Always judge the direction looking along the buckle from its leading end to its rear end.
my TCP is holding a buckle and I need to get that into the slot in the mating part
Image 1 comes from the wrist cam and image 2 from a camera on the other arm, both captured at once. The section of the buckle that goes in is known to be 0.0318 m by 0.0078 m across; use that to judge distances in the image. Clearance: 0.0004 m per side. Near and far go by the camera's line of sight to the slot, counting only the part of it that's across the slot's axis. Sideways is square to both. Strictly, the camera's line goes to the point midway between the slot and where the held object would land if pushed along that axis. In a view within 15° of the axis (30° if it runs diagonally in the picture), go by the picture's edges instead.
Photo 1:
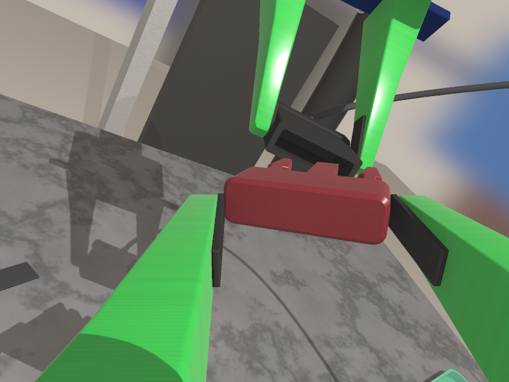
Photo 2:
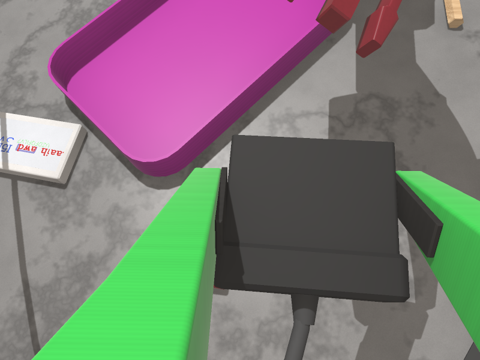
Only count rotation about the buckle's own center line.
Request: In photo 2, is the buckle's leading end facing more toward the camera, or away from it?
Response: toward
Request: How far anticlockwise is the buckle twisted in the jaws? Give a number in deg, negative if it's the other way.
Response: 2
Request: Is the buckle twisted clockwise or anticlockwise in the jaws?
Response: anticlockwise
